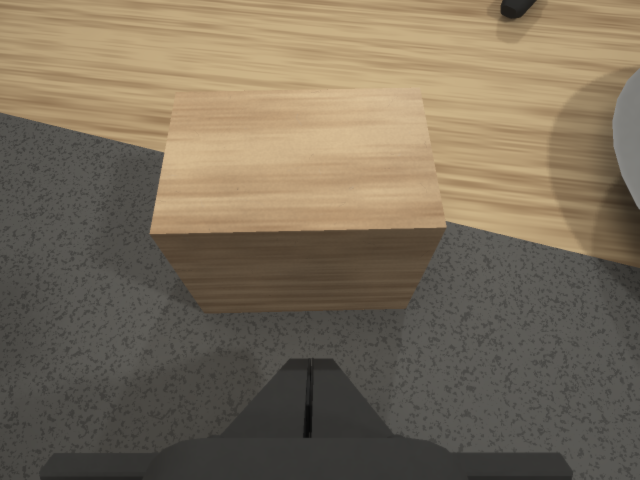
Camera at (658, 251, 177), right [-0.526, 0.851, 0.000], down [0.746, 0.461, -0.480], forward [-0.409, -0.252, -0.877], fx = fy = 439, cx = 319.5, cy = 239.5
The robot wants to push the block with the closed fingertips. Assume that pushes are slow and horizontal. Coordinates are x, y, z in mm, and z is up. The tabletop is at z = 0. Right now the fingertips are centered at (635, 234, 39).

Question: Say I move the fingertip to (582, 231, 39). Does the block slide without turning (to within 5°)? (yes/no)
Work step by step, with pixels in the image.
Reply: The push goes from (311, 374) to (382, 240).
In the image, it goes mostly up.
The center of mass is at (302, 211). Projected to the push's height, it's at (301, 203).
The push's line passes right of the center of mass.
Pushing up, right of the center of mass, turns it counterclockwise.
Answer: no
